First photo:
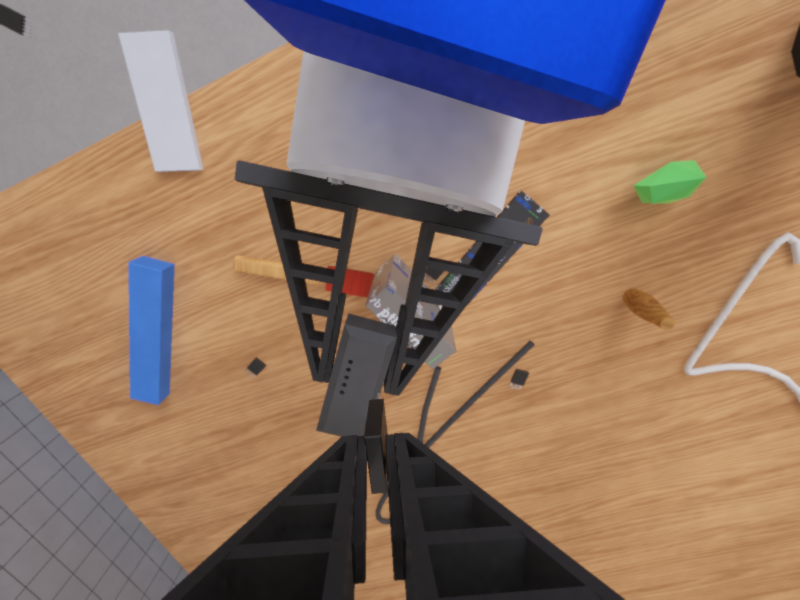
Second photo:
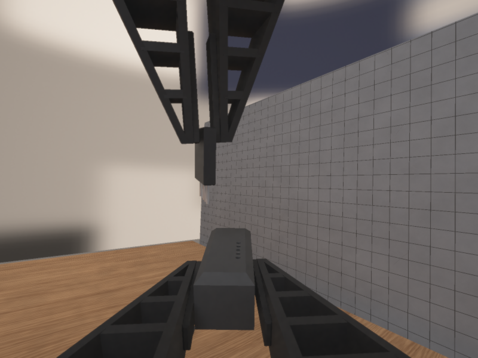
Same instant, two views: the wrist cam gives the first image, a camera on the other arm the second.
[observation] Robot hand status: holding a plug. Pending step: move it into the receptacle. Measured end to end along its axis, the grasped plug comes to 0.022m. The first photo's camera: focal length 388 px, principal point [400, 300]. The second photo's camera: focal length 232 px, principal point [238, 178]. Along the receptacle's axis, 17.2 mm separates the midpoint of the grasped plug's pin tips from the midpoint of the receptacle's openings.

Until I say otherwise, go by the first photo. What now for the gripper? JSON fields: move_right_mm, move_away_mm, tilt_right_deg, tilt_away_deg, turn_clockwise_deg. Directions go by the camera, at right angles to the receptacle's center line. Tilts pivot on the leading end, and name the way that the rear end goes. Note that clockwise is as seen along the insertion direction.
{"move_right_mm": -10.7, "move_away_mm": -1.2, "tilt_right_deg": 2, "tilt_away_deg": -1, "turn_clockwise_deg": 22}
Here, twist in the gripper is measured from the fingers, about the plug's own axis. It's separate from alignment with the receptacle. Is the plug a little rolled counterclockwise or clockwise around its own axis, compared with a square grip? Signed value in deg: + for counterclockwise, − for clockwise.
5
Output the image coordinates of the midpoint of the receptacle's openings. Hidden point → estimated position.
[346, 377]
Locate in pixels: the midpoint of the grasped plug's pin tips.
[380, 412]
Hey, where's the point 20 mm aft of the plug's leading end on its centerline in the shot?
[376, 459]
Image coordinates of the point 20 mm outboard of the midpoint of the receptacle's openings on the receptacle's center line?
[338, 409]
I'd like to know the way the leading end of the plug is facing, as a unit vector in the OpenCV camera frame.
[-0.01, -0.22, 0.98]
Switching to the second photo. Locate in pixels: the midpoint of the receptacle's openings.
[238, 249]
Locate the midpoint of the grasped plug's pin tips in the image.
[204, 199]
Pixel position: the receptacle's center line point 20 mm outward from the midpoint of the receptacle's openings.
[238, 190]
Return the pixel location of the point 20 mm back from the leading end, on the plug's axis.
[204, 135]
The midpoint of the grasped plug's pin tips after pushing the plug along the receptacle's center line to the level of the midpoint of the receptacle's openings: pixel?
[205, 250]
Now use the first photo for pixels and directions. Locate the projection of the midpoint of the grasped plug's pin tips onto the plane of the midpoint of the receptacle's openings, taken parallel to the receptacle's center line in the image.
[380, 384]
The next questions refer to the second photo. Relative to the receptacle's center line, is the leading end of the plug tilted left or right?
left
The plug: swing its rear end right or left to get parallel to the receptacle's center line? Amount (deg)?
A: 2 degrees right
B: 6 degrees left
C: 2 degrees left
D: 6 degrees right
C
